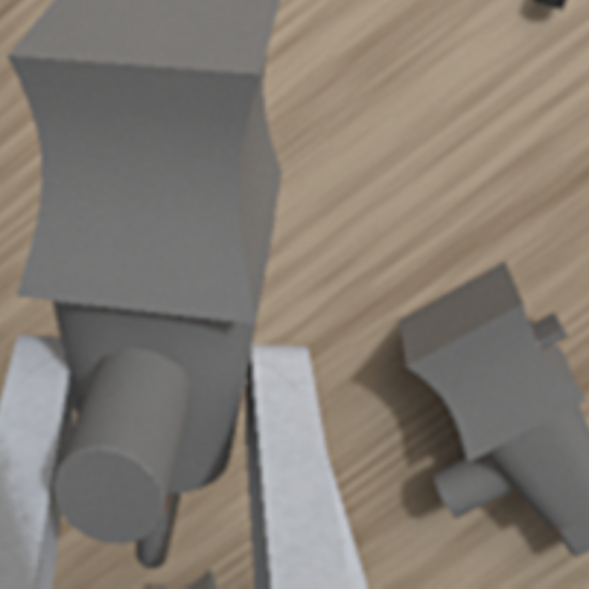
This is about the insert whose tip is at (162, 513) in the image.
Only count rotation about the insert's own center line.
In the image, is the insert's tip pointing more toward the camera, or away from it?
Away
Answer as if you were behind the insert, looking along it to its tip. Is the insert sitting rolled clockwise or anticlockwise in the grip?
Clockwise
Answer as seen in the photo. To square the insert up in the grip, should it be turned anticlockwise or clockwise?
Anticlockwise
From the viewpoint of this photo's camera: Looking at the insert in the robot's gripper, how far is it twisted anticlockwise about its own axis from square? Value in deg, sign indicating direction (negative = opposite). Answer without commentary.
-9.4
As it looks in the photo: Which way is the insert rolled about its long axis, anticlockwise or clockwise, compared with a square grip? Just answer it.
Clockwise
